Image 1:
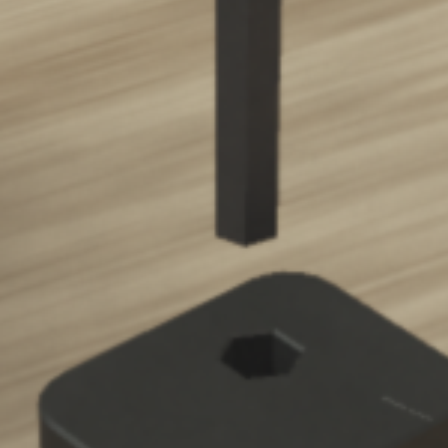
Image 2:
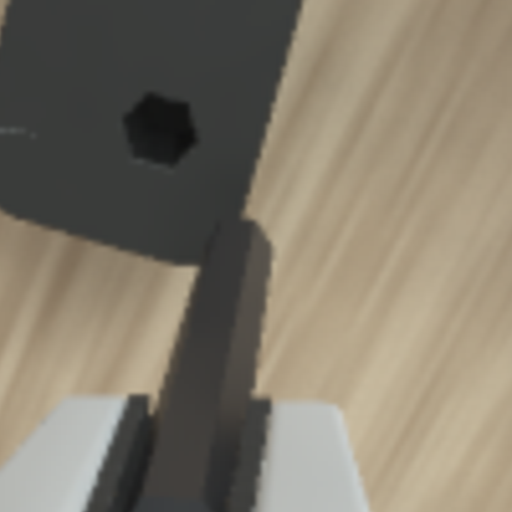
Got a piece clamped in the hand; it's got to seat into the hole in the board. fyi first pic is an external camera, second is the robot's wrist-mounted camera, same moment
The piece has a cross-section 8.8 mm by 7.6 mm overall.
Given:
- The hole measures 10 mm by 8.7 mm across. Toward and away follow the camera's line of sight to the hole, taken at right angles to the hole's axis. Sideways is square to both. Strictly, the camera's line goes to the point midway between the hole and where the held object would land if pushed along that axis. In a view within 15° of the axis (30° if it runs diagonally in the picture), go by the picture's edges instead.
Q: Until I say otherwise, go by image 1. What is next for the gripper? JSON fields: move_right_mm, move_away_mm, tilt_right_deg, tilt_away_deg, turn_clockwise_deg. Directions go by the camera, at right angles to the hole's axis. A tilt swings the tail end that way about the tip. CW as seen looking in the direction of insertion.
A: {"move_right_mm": 1.9, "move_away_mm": -16.7, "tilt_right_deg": 0, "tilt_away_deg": 0, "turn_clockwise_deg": 16}
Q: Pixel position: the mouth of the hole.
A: (260, 353)
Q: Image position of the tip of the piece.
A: (246, 227)
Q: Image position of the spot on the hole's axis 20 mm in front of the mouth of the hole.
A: (262, 214)
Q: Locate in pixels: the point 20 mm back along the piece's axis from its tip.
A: (248, 87)
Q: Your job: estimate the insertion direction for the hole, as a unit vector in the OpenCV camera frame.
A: [0.03, 0.77, 0.63]
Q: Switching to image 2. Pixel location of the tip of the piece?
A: (239, 248)
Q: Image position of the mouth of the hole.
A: (159, 131)
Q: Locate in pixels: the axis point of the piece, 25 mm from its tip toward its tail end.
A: (221, 324)
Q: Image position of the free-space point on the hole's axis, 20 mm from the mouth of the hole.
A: (134, 173)
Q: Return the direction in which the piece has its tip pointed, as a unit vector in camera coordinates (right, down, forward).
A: [-0.10, -0.13, 0.99]
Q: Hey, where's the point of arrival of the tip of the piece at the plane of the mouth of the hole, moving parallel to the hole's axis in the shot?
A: (243, 230)
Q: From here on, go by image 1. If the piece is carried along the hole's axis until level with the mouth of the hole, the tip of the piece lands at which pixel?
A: (246, 274)
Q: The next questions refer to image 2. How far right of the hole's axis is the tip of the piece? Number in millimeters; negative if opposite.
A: 14.6
